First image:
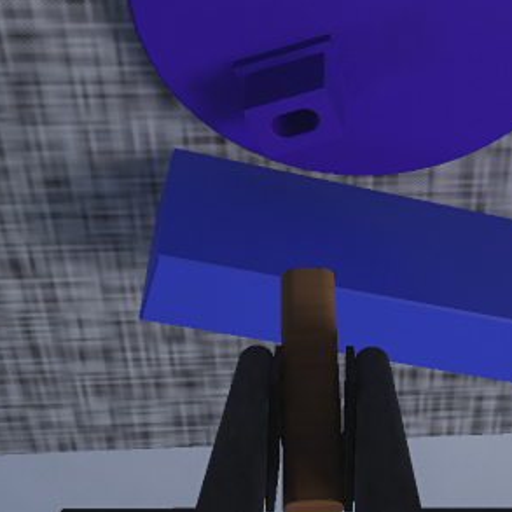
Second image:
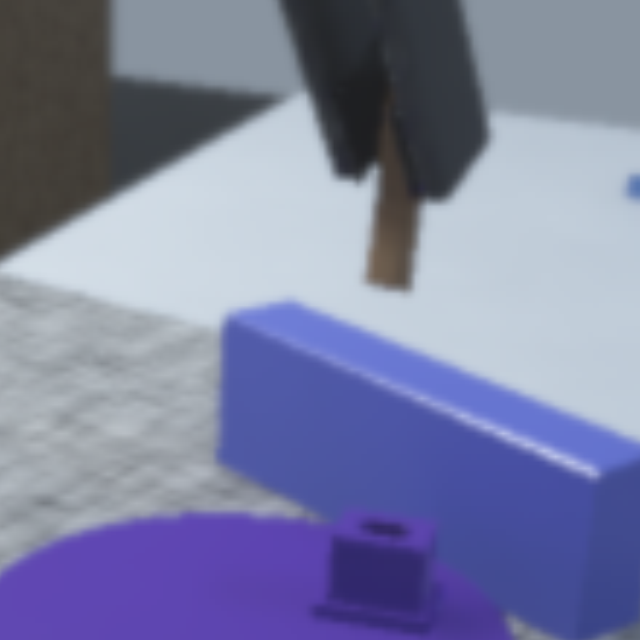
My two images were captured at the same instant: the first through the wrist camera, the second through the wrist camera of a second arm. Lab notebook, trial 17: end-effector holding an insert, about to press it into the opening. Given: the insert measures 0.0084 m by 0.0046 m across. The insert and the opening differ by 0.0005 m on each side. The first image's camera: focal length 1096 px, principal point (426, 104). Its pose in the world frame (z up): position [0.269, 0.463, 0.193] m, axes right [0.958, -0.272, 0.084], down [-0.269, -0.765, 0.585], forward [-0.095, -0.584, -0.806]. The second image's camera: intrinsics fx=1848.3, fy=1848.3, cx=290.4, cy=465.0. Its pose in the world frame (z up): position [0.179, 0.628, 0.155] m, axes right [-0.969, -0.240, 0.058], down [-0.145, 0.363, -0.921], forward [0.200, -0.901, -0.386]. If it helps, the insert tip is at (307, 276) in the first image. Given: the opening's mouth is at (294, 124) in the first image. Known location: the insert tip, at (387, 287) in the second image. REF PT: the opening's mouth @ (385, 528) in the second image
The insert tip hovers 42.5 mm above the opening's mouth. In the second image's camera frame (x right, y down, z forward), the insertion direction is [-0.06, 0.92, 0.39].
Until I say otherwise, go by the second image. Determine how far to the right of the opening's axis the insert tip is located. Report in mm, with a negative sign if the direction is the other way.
-3.0

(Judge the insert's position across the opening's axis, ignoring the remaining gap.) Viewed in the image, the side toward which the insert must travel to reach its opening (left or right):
Right

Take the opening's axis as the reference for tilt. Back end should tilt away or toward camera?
toward

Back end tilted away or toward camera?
away

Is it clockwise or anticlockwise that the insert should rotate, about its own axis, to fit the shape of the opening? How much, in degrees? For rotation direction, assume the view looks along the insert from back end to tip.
21° anticlockwise

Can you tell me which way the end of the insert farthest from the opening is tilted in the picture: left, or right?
Right

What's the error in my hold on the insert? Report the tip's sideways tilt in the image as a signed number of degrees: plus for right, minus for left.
-2°
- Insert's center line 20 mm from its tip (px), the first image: (310, 386)
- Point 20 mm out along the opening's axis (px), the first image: (293, 192)
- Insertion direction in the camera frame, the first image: [-0.08, -0.59, 0.81]
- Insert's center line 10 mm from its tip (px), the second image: (395, 225)
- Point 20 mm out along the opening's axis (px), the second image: (395, 418)
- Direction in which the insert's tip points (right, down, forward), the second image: [-0.11, 0.96, 0.26]
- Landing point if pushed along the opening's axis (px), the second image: (368, 527)
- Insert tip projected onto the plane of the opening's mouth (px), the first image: (308, 116)

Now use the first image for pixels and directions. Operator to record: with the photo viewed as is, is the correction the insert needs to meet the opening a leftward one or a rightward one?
Leftward

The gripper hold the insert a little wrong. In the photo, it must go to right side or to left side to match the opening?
Left side
